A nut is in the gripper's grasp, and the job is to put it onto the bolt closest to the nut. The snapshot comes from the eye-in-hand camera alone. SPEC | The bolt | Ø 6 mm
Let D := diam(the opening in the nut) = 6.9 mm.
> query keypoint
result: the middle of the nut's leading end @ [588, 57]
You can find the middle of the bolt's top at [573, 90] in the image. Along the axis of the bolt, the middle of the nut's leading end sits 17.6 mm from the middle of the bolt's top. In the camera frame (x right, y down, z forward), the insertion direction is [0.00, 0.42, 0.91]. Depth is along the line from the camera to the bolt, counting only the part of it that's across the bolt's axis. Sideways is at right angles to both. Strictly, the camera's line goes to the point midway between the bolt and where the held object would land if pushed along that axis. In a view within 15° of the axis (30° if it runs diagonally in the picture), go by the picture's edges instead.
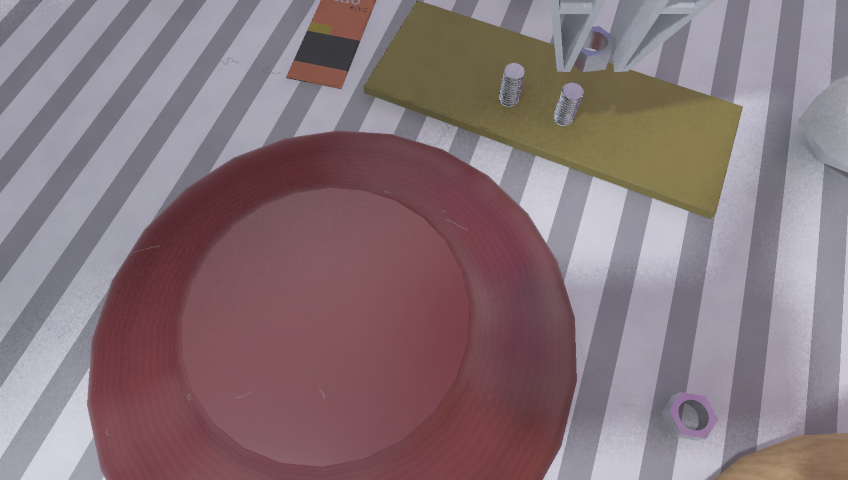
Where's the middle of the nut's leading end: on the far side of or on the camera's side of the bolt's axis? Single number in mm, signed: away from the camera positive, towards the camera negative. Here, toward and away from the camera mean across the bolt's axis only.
-4.8
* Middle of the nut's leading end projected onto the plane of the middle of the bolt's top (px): [570, 104]
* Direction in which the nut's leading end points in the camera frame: [0.02, 0.50, 0.87]
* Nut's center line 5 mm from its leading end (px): [593, 41]
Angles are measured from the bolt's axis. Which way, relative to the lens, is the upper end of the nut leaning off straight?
Away from the lens
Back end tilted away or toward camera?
away
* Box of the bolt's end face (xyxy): [562, 82, 583, 98]
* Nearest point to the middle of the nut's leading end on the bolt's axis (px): [590, 43]
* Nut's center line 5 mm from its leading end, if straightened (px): [594, 42]
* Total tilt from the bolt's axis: 5°
